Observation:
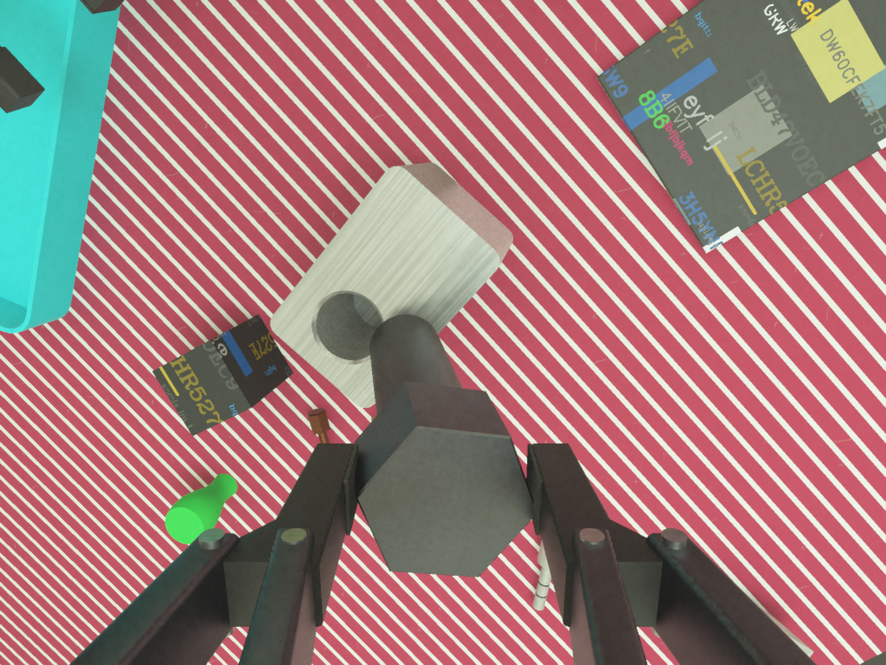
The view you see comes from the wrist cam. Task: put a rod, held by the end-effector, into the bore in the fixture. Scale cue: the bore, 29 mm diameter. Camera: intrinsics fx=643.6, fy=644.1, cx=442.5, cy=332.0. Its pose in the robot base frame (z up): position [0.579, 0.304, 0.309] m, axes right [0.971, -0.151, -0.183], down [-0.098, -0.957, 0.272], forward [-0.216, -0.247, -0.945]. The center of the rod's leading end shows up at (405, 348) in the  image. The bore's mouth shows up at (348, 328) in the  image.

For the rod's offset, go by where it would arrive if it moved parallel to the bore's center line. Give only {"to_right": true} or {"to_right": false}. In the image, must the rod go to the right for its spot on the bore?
{"to_right": false}
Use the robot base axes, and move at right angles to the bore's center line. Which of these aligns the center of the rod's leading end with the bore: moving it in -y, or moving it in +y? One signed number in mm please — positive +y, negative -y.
+9.4
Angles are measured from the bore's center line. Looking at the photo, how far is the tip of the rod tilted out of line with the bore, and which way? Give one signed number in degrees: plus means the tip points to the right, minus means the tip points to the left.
-19°
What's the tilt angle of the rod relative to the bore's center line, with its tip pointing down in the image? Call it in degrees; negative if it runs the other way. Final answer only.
-1
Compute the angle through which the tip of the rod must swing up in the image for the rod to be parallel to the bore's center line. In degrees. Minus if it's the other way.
-1
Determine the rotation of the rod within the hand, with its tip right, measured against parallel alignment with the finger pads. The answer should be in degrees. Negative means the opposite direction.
-8
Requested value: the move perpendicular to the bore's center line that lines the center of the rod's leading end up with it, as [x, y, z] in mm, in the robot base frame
[-24.7, 9.4, 0.0]
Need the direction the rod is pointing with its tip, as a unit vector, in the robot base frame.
[-0.32, 0.06, -0.95]
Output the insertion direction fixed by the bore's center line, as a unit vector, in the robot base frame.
[0.00, 0.00, -1.00]
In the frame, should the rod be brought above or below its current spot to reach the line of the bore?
Above
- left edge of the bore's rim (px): (314, 326)
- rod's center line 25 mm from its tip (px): (411, 370)
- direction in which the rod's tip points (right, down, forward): [-0.14, -0.29, 0.95]
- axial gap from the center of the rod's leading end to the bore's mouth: 6.3 mm
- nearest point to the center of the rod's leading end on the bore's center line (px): (343, 332)
